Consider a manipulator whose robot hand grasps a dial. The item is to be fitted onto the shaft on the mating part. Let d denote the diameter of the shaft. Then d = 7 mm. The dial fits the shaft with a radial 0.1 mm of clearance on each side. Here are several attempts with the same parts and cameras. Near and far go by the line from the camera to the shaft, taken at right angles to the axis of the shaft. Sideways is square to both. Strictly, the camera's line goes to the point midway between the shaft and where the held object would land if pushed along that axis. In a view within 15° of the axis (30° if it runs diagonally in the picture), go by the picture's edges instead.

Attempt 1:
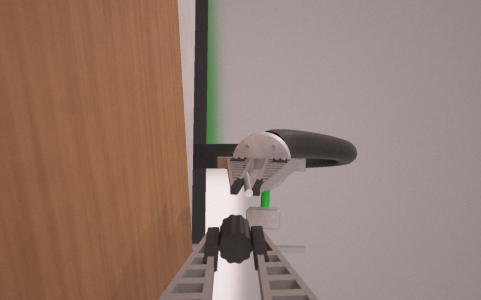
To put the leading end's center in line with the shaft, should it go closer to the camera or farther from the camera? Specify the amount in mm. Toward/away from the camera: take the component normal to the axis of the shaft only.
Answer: Farther, 2.4 mm
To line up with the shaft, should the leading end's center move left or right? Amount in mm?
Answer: Right, 12.3 mm
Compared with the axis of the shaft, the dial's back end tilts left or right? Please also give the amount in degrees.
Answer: 0.0 degrees
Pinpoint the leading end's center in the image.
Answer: (235, 228)

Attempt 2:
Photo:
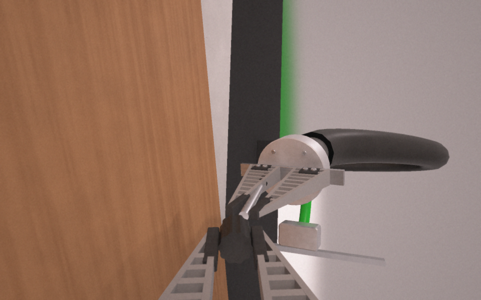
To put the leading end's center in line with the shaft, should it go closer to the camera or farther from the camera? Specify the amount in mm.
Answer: Farther, 2.3 mm
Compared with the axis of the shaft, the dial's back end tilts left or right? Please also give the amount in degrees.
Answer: Right, 14.3 degrees
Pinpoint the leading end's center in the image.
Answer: (235, 228)

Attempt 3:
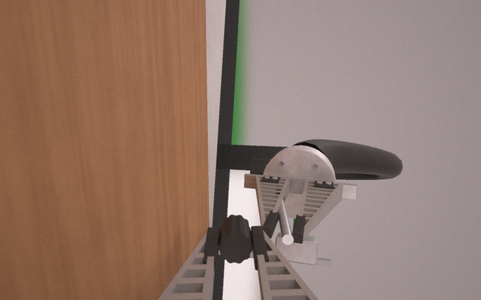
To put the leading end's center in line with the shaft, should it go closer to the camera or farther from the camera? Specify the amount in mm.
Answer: Farther, 8.9 mm
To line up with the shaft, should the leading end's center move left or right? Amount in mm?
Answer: Right, 32.0 mm
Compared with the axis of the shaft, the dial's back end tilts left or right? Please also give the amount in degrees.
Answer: Right, 5.8 degrees
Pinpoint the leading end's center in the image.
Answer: (235, 228)

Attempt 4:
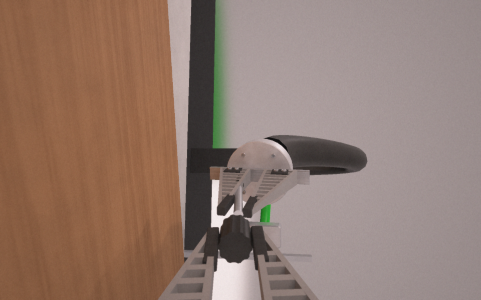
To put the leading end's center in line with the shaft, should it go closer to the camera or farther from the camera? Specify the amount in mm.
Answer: Farther, 2.7 mm
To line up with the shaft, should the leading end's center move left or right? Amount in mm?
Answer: Right, 1.4 mm
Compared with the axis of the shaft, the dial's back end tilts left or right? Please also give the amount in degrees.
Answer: 0.0 degrees
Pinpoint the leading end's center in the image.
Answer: (235, 228)

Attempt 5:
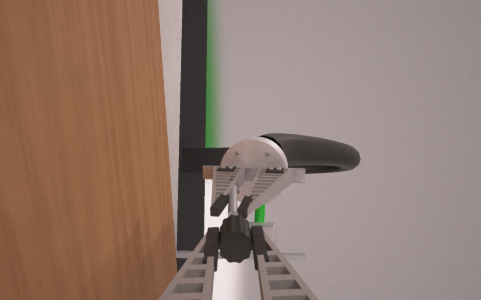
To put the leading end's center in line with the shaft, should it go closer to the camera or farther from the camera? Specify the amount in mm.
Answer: Closer, 0.5 mm
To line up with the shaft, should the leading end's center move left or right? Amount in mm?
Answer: Left, 1.4 mm
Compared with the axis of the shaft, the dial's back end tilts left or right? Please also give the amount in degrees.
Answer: 0.0 degrees
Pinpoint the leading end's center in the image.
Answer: (235, 228)

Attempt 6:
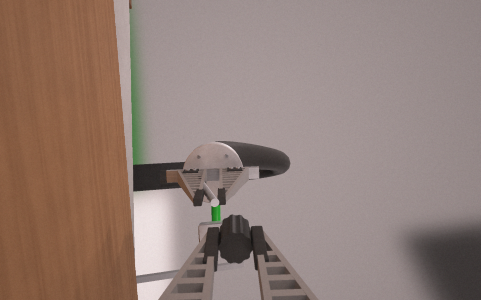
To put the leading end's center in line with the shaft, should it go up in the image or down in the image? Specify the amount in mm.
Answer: 0.0 mm
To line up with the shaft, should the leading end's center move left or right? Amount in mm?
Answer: Left, 1.2 mm
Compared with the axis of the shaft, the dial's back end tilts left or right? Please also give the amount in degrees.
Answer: Left, 15.9 degrees
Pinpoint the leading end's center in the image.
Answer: (235, 228)

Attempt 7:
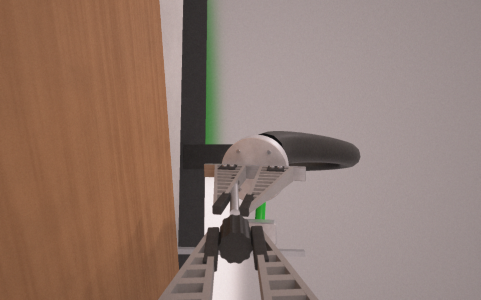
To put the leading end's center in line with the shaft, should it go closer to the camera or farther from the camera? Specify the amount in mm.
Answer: 0.0 mm
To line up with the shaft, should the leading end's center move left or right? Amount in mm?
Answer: 0.0 mm
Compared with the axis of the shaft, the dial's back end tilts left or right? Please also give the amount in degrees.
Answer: 0.0 degrees
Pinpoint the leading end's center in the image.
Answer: (235, 228)

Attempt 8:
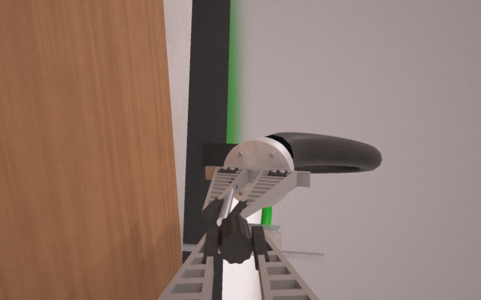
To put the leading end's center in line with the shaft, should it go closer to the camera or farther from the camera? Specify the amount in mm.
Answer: Farther, 2.8 mm
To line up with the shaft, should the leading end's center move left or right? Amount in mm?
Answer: Left, 8.0 mm
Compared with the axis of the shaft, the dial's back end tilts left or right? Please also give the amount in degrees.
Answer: Right, 8.2 degrees
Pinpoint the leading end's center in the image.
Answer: (234, 228)
